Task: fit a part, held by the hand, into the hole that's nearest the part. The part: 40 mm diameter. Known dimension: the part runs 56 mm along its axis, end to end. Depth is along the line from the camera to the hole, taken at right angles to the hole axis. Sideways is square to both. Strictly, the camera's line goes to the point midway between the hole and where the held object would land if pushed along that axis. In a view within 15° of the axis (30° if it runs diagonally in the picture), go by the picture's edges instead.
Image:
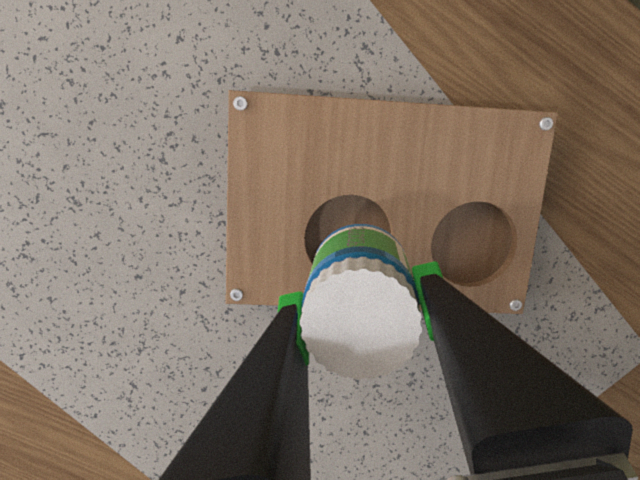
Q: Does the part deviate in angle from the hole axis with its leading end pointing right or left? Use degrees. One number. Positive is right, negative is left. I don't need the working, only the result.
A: 8
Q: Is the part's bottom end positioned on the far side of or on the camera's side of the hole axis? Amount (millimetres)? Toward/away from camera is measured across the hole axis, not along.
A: Far side, 6.0 mm
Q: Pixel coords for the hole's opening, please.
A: [349, 239]
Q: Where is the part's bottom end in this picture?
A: [360, 267]
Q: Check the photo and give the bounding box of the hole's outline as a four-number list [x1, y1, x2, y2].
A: [304, 194, 393, 281]
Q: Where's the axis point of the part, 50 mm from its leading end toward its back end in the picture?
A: [360, 318]
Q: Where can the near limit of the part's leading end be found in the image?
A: [341, 231]
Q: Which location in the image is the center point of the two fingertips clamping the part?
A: [359, 289]
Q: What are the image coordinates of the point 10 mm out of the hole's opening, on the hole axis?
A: [351, 244]
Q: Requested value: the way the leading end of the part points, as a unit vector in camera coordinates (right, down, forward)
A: [0.09, -0.27, 0.96]
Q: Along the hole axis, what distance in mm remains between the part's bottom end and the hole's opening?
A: 28.2 mm
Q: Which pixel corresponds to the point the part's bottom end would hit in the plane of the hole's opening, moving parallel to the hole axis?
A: [352, 251]
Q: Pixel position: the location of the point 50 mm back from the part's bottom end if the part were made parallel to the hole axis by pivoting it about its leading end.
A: [383, 312]
